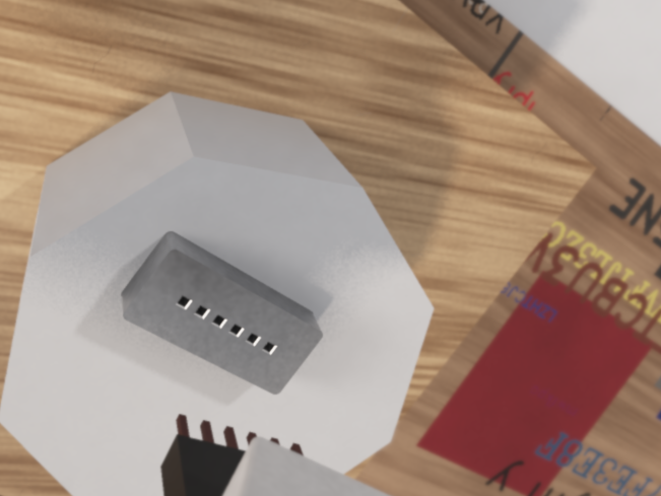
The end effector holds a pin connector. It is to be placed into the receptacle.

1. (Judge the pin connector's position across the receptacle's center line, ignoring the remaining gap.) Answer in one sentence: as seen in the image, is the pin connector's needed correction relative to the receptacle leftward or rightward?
Its needed correction is rightward.
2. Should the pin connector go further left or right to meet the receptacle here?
right
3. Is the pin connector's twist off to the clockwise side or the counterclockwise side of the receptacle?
counterclockwise
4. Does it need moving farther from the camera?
No.
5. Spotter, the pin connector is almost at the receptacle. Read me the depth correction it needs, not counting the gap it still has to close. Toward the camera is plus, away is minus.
+1 mm
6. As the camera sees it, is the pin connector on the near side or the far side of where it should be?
the far side
